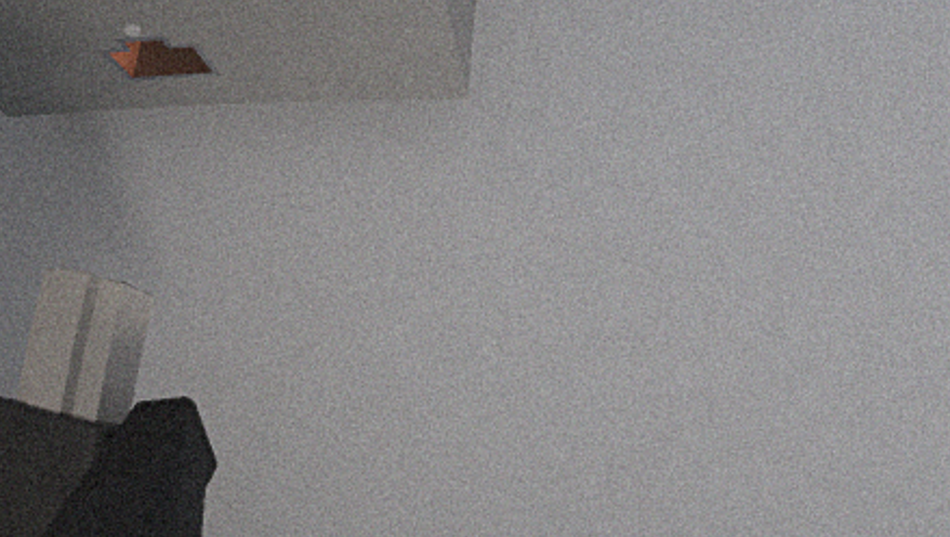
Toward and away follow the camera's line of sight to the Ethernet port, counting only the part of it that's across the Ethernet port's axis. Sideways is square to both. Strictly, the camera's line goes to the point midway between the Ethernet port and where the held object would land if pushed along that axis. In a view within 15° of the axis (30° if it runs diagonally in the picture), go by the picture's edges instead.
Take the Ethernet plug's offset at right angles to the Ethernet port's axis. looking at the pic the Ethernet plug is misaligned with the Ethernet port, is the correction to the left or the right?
to the right
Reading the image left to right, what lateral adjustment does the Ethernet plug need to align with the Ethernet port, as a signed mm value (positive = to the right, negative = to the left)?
+2.7 mm
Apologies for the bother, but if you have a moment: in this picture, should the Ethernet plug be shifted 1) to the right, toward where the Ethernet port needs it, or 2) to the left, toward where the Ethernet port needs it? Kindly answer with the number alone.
1
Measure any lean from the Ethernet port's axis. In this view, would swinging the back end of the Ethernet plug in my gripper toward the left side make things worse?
Yes
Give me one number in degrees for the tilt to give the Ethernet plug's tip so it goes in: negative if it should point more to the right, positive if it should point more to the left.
+7°
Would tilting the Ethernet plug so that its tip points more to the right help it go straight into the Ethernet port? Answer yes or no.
no
